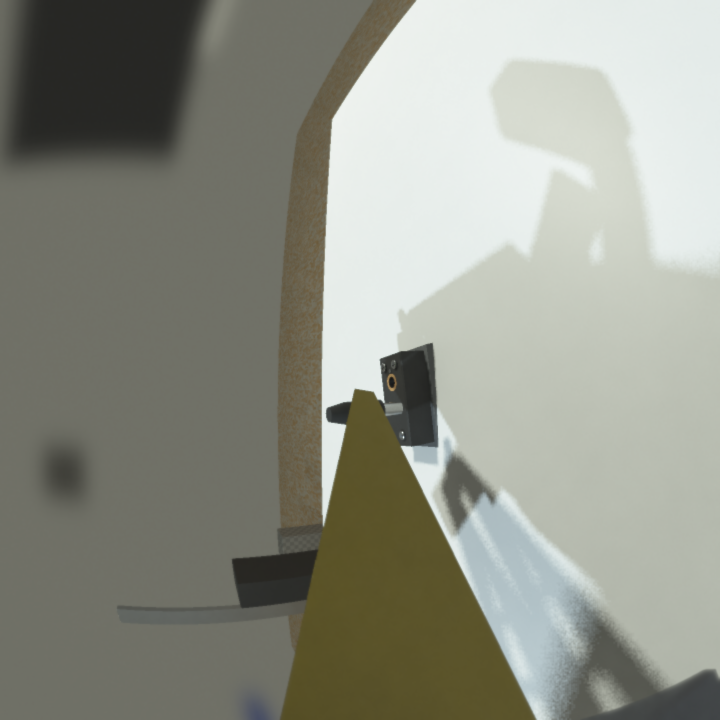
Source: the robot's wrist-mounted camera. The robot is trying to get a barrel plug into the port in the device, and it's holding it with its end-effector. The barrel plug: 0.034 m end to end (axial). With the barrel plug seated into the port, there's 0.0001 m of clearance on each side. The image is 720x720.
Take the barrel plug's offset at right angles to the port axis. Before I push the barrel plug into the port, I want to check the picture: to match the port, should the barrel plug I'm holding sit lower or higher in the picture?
higher
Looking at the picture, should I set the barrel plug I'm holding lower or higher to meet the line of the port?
higher
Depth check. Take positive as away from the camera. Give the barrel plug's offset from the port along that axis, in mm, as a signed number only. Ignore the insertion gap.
-15.9
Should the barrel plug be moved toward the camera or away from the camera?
away from the camera
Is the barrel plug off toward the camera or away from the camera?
toward the camera
